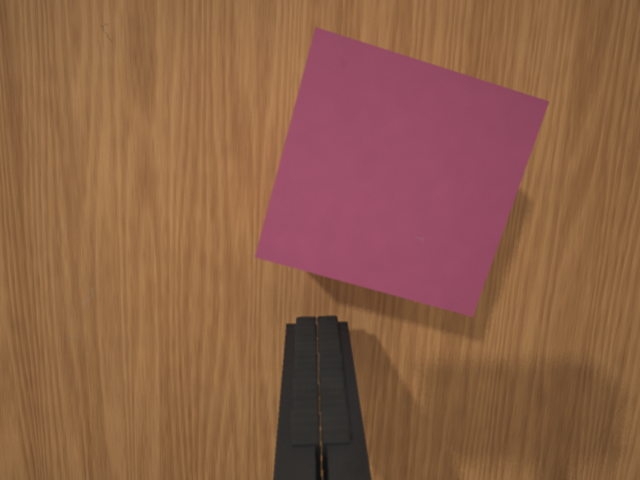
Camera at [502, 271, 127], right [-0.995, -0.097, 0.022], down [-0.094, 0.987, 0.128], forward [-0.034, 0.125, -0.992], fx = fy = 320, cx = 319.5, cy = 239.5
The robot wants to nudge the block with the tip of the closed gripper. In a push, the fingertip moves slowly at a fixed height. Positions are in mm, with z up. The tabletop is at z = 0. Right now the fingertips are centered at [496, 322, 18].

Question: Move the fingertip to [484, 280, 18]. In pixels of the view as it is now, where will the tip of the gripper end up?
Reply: [362, 230]

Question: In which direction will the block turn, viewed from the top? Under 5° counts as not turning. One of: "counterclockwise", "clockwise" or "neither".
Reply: neither
